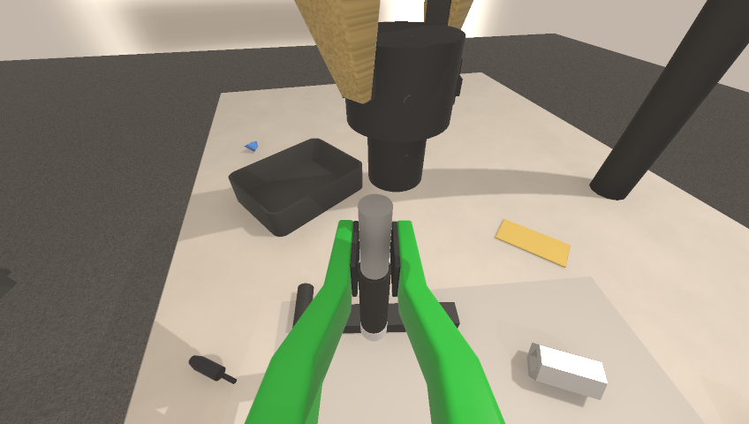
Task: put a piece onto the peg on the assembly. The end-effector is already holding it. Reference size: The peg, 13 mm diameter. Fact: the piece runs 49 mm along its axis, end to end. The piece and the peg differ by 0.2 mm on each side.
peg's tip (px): (375, 205)
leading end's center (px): (394, 176)
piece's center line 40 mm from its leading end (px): (400, 67)
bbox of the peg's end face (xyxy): [357, 194, 393, 217]
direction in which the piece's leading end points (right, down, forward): [0.01, 0.74, 0.68]
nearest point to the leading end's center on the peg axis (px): (375, 199)
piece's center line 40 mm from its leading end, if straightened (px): (402, 68)
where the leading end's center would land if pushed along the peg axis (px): (394, 181)
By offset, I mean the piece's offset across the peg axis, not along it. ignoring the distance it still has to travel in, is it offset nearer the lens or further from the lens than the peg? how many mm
further from the lens, 15.1 mm
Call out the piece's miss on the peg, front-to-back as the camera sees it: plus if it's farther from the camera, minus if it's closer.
+15.1 mm
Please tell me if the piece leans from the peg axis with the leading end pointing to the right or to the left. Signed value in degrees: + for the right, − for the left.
1
